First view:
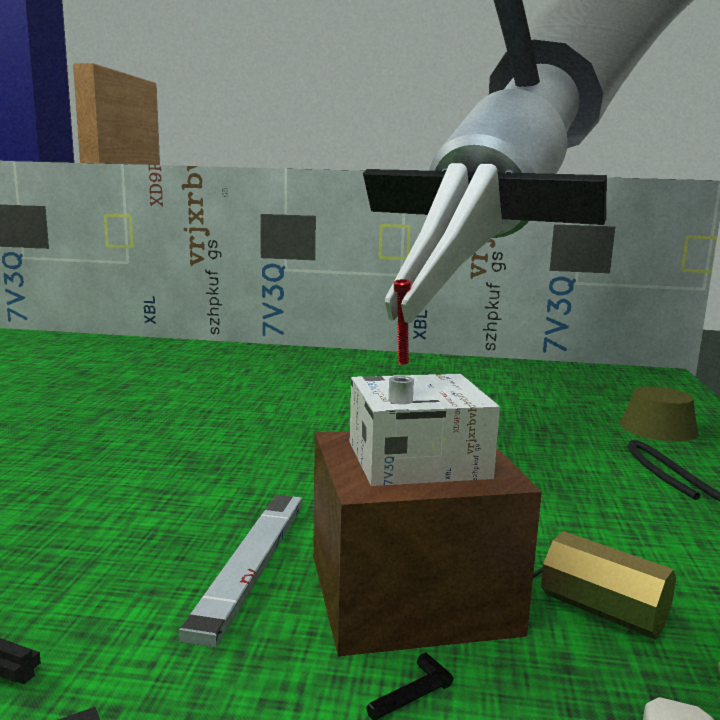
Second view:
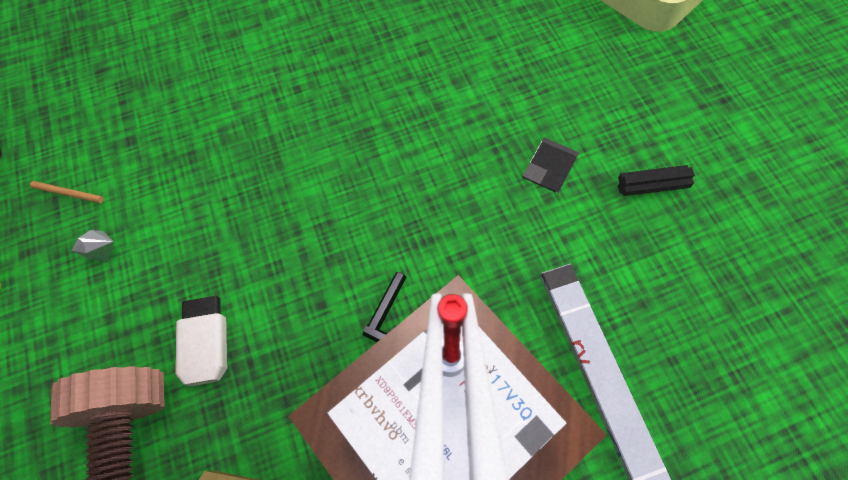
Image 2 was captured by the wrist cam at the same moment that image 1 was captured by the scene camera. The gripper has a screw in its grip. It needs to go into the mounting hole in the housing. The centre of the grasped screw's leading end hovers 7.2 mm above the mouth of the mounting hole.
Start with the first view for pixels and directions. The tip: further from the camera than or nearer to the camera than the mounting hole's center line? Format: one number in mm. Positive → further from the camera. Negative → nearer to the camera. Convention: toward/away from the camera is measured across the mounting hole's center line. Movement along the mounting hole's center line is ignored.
1.7
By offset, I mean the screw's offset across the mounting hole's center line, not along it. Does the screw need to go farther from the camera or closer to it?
Closer to the camera, by 1.7 mm.
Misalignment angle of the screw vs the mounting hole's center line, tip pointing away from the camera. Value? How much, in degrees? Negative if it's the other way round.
7
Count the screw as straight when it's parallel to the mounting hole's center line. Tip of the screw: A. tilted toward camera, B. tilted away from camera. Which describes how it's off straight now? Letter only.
B
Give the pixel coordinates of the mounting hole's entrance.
(401, 379)
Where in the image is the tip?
(403, 362)
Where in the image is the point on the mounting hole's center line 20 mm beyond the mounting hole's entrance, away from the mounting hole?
(403, 335)
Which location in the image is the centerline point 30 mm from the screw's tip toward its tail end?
(402, 298)
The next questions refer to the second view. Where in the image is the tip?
(451, 356)
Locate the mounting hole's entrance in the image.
(450, 354)
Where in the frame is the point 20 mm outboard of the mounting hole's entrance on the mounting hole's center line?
(451, 341)
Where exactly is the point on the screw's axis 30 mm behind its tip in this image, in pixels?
(452, 319)
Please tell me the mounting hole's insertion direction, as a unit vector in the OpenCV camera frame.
[0.03, 0.39, 0.92]
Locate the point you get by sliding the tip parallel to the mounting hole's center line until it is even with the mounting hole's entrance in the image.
(451, 360)
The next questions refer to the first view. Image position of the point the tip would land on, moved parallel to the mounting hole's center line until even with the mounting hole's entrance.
(402, 378)
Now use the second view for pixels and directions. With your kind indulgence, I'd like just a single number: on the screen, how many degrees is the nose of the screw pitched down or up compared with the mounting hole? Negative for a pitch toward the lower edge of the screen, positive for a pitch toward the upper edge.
-8°
